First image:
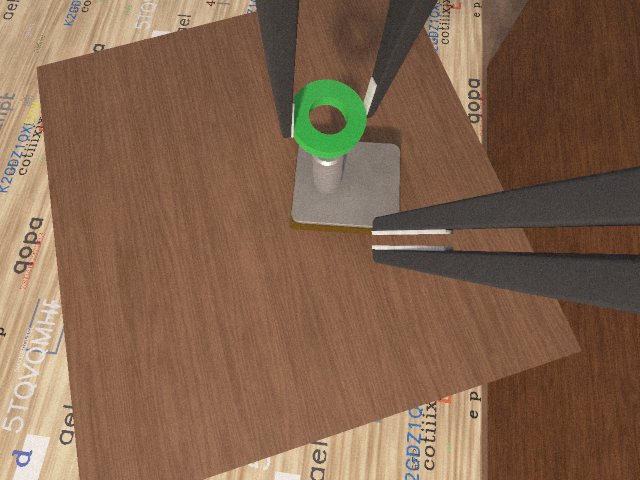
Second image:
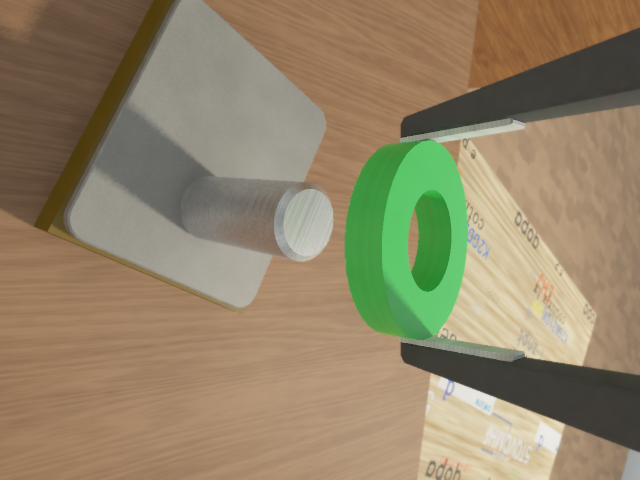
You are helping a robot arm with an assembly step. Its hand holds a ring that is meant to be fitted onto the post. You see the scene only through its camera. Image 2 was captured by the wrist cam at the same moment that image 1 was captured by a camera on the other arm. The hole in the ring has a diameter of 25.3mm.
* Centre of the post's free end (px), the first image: (328, 149)
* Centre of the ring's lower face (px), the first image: (326, 122)
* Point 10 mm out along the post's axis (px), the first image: (328, 142)
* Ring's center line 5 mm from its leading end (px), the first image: (327, 119)
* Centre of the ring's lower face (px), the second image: (396, 239)
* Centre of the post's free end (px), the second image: (309, 222)
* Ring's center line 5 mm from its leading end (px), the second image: (414, 239)
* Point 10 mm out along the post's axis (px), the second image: (332, 225)
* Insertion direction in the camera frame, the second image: [-0.69, -0.12, 0.71]
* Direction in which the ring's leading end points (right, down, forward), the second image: [-0.80, -0.05, 0.60]
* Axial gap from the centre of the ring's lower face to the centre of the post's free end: 34.0 mm
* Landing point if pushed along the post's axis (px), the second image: (307, 225)
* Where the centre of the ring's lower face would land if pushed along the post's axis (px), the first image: (326, 149)

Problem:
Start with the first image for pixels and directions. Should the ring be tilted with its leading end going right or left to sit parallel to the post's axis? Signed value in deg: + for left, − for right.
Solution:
-7

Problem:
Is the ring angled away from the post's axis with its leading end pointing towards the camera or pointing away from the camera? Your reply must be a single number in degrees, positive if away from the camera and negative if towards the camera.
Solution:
7

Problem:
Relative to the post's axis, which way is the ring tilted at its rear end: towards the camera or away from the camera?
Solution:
Towards

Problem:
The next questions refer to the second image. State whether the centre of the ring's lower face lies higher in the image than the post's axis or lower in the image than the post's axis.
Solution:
Lower

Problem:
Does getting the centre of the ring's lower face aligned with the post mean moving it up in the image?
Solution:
Yes
